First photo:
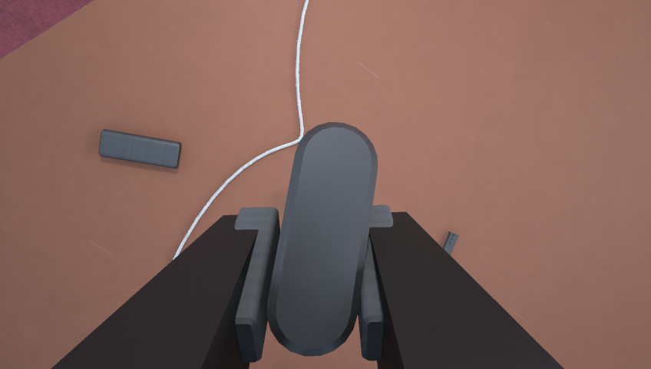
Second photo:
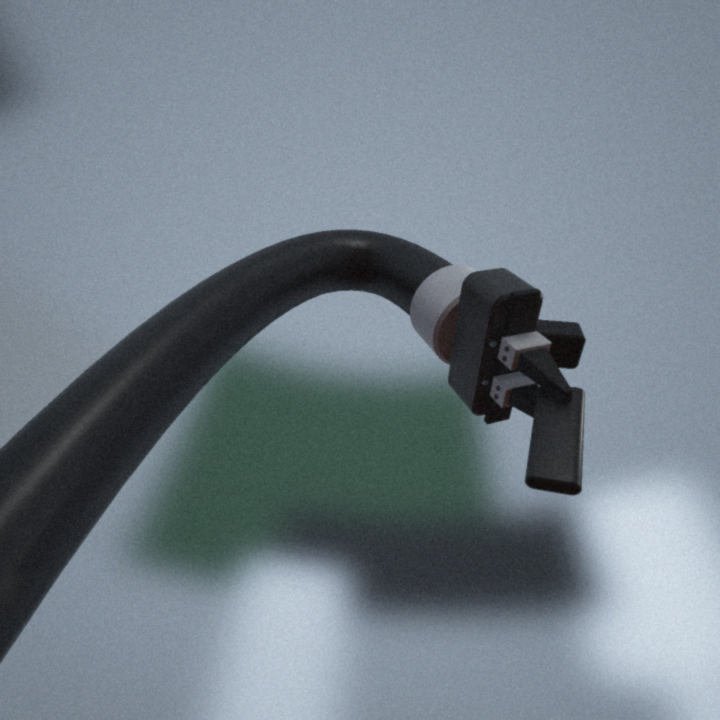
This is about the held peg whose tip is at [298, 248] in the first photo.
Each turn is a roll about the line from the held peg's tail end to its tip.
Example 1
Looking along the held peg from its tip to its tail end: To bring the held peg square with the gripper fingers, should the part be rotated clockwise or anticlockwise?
clockwise
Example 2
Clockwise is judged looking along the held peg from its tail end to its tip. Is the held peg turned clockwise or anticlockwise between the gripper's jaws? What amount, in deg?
10.3° clockwise
